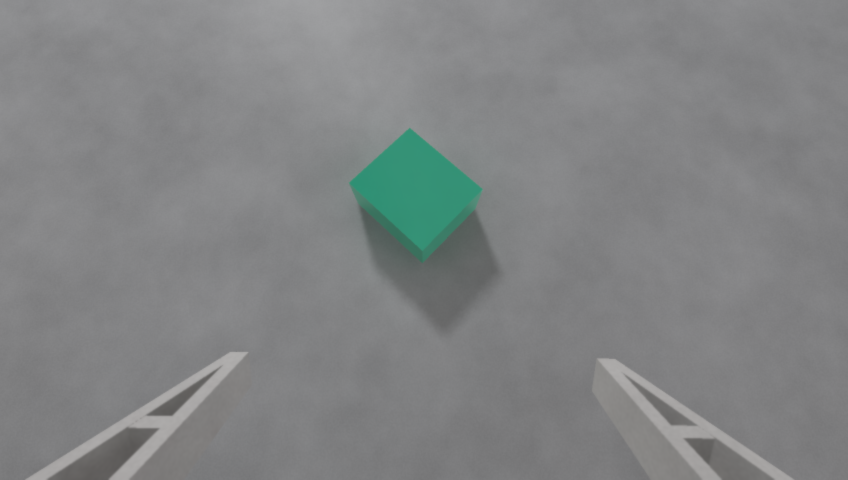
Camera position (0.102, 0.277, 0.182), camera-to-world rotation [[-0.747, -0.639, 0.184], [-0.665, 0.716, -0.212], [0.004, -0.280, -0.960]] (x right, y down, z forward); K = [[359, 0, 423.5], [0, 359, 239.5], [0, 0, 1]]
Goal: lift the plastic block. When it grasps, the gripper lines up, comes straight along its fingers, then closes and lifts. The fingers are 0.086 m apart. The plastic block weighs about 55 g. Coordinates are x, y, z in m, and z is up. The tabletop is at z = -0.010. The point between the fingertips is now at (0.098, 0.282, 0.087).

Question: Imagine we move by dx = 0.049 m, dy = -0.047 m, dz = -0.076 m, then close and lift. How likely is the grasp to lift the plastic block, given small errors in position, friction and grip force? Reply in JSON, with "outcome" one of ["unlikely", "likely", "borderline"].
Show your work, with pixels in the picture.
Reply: Open fingertips: (328, 217) and (497, 220)
Their height above the table: 0.021 m
Way in: clear.
The fingers overlap it by 0.010 m from their tips.
They meet a corner or a slope.
That's too steep for friction to hold.
Answer: {"outcome": "unlikely"}

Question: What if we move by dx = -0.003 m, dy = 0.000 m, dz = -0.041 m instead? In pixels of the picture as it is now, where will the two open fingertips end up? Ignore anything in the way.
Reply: (309, 367) and (548, 372)

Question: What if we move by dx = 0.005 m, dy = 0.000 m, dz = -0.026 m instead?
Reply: (277, 352) and (544, 357)
